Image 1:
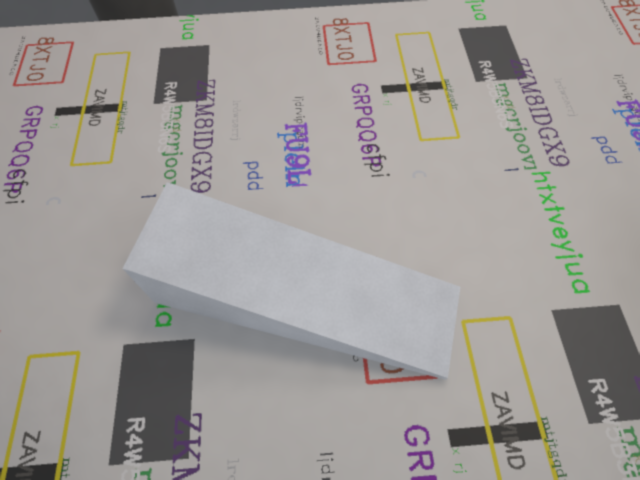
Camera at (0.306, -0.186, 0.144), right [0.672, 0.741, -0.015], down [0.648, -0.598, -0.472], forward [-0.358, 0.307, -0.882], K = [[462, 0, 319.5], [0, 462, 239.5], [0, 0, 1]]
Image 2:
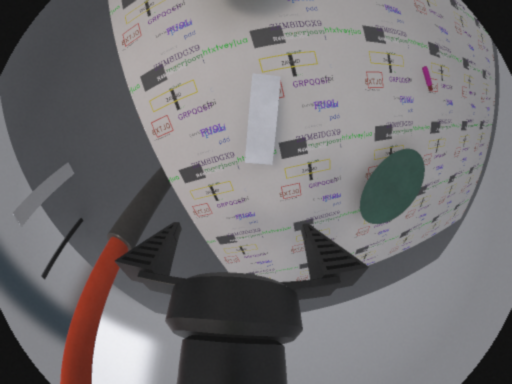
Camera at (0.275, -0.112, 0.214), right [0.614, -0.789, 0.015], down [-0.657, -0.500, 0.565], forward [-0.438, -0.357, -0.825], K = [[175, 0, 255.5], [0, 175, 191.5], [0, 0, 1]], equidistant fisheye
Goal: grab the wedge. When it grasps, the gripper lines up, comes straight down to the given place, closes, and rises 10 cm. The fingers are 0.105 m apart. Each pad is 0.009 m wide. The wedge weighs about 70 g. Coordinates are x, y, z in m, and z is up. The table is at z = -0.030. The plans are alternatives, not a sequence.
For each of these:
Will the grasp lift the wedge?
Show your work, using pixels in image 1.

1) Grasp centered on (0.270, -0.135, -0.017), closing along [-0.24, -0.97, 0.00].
Open fingertips: (232, 369) and (477, 240)
Their height above the table: 0.013 m
Way in: clear.
The fingers overlap it by 0.006 m from their tips.
They meet a corner or a slope.
That's too steep for friction to hold.
Answer: No

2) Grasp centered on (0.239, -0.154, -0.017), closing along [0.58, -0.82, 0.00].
Open fingertips: (228, 419) and (303, 167)
Their height above the table: 0.013 m
Way in: clear.
The fingers overlap it by 0.010 m from their tips.
Width at the pads: 0.036 m
Once gripped, the pads press on it head-on.
Weight: about 70 g
Center of mass: (265, 275), 0.003 m horizontally from the middle of where it's gripped
The pads can hold that.
Answer: Yes

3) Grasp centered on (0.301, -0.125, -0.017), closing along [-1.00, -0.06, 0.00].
Open fingertips: (337, 251) and (581, 459)
Their height above the table: 0.013 m
Way in: a finger hits the wedge at (319, 244).
Answer: No

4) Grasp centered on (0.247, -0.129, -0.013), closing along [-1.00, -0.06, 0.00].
Open fingertips: (244, 168) and (445, 338)
Their height above the table: 0.017 m
Way in: clear.
The fingers overlap it by 0.002 m from their tips.
They meet a corner or a slope.
That's too steep for friction to hold.
Answer: No

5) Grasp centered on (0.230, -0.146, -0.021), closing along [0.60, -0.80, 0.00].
Open fingertips: (236, 384) and (300, 150)
Their height above the table: 0.009 m
Way in: clear.
The fingers overlap it by 0.014 m from their tips.
Width at the pads: 0.036 m
Once gripped, the pads press on it head-on.
Weight: about 70 g
Center of mass: (265, 275), 0.000 m horizontally from the middle of where it's gripped
The pads can hold that.
Answer: Yes
